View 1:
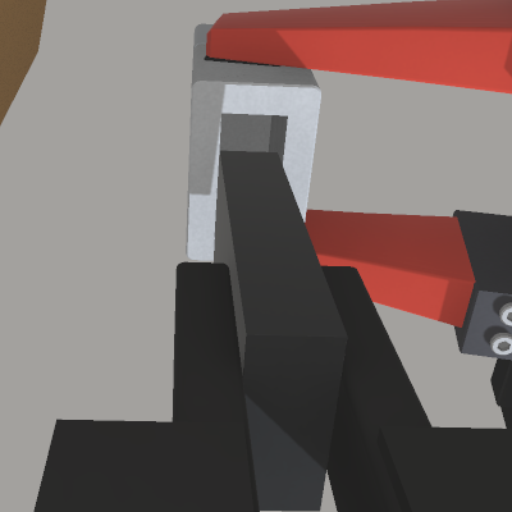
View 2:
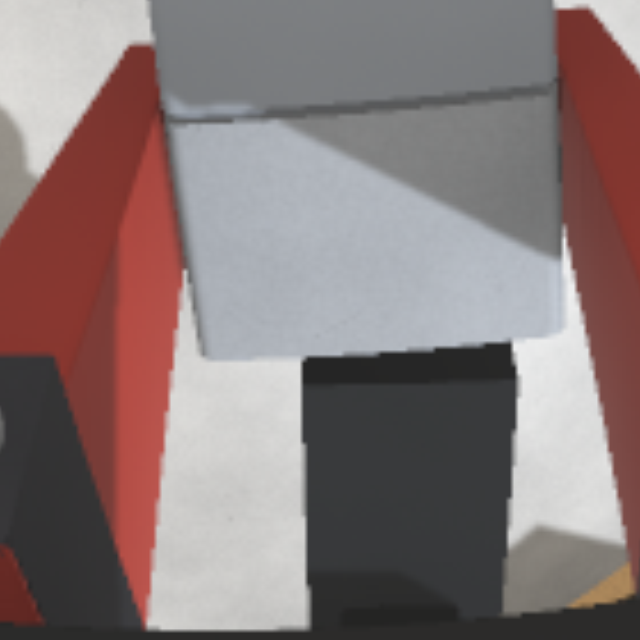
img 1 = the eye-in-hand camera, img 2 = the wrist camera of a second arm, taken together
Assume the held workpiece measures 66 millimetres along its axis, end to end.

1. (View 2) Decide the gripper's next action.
Tilt the held workpiece's rear end 4 degrees right, pivoting on its tip. Shift the held workpiece 2.7 mm left and 1.4 mm toward the camera. Then slide it straight in.
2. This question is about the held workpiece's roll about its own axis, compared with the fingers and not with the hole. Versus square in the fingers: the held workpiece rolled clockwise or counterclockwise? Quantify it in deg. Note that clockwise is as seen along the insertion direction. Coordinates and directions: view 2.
0 degrees
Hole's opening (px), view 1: [249, 179]
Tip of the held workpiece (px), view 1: [244, 214]
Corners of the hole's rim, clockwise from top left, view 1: [221, 113], [288, 115], [274, 239], [214, 237]
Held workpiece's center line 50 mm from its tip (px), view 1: [270, 353]
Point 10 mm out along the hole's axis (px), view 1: [252, 199]
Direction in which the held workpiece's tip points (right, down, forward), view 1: [-0.02, -0.46, 0.89]
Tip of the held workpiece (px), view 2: [408, 358]
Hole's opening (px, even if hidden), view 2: [380, 293]
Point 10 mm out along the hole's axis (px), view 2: [386, 359]
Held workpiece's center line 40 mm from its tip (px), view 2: [404, 581]
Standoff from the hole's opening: 11.1 mm
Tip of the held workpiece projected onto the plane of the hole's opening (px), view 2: [402, 285]
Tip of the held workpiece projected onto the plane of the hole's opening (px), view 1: [241, 191]
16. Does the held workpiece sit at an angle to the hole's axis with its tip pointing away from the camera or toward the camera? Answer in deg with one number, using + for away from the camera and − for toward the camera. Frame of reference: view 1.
+4
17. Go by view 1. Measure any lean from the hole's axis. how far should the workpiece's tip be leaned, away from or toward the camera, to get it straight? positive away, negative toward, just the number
-4°
